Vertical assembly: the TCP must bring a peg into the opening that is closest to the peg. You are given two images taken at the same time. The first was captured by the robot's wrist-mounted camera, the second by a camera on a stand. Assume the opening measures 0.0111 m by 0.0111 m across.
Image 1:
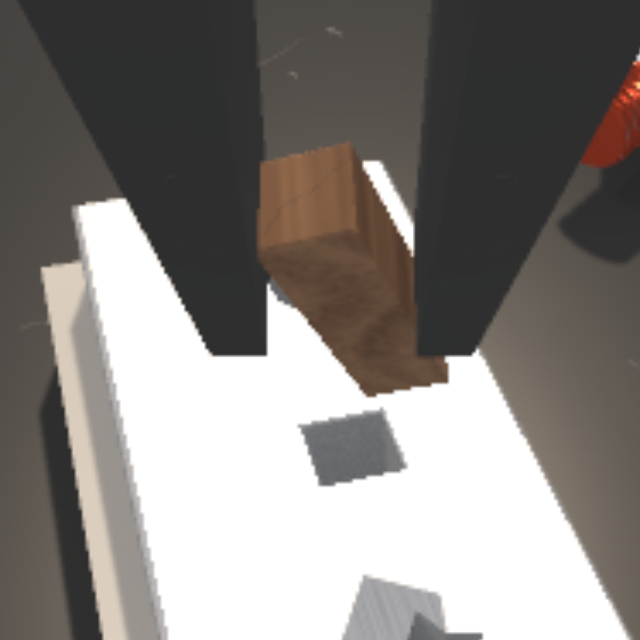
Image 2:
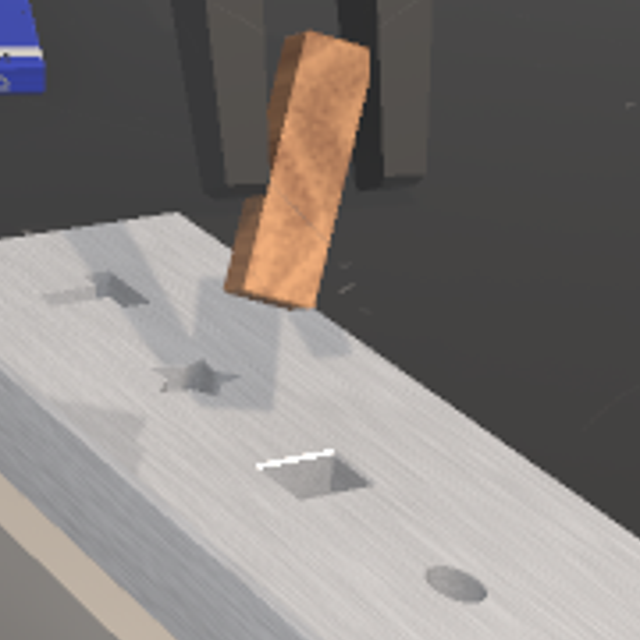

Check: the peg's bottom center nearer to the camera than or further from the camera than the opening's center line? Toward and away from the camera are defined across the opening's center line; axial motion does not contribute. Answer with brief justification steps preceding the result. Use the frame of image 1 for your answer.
Image 1: bottom at (404, 352), opening at (353, 446)
Image 2: bottom at (267, 301), opening at (316, 474)
Let g be the gap along the axis, d the offset away from image 1's camera, and s the offset to the right in image 1
s ≈ 6.1 mm
In image 1 it looks 10.7 mm out along the axis: 0.7 g + 0.71 d - 0.02 s = 10.7
In image 2 it looks 22.0 mm out along the axis: 0.91 g - 0.41 d - 0.1 s = 22.0
Solving: g = 22.0 mm, d = -6.4 mm
So: nearer

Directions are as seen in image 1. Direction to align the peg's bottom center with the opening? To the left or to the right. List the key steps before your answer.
Bottom at (404, 352), opening at (353, 446)
Gap along the axis ≈ 22.0 mm
Pushed straight in, it lands at (400, 484)
Its miss has a component of 47.8 px to the right
Scale that way ≈ 7.87 px/mm
Offset = 47.8 / 7.87 = 6.1 mm
So: left

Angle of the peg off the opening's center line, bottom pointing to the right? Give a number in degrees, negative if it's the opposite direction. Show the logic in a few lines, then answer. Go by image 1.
Bottom at (404, 352)
30 mm back along its center line: (320, 224)
If it were straight, that would be at (413, 124)
The difference has a component of 90.6 px to the left
At about 10.37 px/mm, that's 90.6 / 10.37 = 8.7 mm
Its tail end leans asin(8.7 / 30) = 17° that way, so its bottom points to the right
So: +17

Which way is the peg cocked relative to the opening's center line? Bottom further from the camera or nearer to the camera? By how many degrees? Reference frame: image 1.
further, 24°

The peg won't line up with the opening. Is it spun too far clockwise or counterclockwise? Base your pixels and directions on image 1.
It's spun 15° too far clockwise.

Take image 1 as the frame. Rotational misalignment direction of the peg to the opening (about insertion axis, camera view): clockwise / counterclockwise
clockwise
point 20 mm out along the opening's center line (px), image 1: (353, 328)
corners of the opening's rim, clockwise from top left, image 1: (301, 425), (382, 409), (406, 468), (322, 485)
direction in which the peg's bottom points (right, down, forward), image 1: [0.29, 0.39, 0.88]
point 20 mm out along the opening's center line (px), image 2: (323, 332)
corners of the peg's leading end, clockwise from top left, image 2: (221, 292), (242, 291), (312, 310), (290, 311)
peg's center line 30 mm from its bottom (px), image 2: (321, 80)
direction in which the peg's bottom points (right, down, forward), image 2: [-0.24, 0.95, -0.19]
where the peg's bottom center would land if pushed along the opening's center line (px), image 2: (260, 456)

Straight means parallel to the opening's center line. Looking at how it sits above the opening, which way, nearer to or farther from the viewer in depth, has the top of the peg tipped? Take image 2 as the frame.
Away from the viewer

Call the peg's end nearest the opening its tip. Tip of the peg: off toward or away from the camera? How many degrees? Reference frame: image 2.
Toward, 27°
